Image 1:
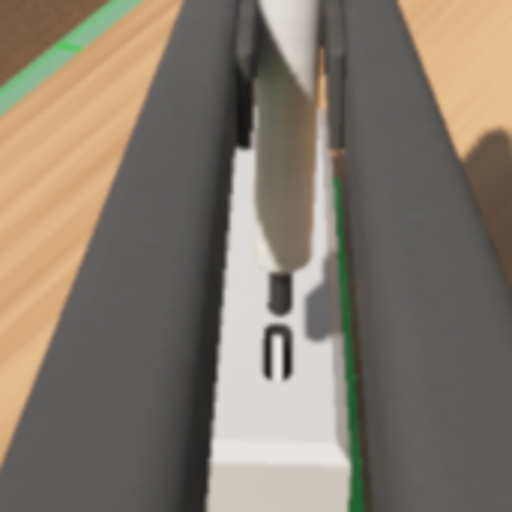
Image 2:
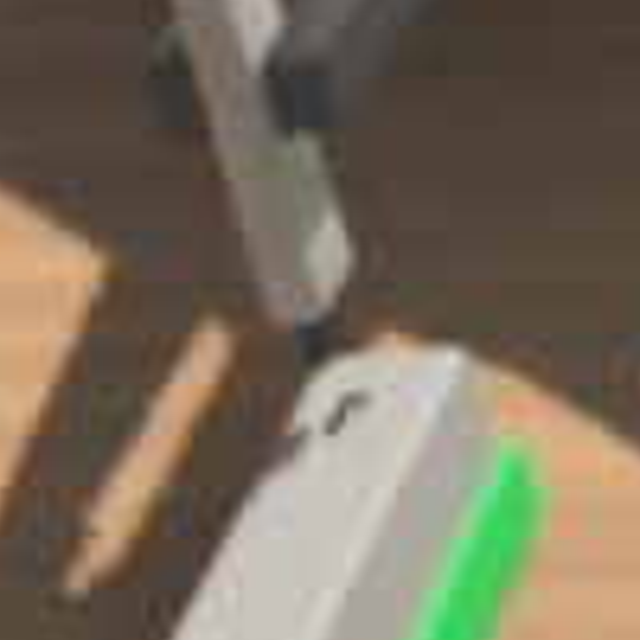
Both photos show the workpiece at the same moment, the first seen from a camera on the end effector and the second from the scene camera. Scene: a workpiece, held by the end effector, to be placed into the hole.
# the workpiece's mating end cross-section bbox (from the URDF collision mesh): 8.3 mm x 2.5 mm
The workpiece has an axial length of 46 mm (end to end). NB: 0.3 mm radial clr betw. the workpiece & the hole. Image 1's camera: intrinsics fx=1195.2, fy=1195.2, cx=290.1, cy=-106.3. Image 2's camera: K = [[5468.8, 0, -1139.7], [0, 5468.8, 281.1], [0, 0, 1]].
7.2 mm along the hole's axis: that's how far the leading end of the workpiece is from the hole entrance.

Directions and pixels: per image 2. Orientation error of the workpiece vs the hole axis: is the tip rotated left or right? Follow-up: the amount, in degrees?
0 degrees
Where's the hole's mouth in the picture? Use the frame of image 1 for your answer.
(277, 351)
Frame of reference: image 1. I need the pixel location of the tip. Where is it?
(280, 291)
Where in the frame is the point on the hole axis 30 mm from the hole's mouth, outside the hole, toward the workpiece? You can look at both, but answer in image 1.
(287, 87)
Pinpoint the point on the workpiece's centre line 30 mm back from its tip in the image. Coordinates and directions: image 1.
(290, 17)
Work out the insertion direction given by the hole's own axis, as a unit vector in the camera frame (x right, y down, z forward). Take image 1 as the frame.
[-0.03, 0.95, 0.32]
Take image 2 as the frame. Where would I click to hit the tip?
(328, 352)
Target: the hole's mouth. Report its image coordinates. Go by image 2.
(347, 414)
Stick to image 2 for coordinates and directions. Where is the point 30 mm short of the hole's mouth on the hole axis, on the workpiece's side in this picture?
(270, 152)
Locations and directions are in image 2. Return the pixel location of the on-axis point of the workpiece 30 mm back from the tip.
(251, 88)
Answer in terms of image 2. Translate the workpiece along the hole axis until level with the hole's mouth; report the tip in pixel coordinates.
(347, 414)
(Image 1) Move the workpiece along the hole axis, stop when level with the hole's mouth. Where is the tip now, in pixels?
(277, 351)
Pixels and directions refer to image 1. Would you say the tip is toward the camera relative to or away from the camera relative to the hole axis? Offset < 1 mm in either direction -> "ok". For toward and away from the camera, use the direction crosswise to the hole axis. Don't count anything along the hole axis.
ok
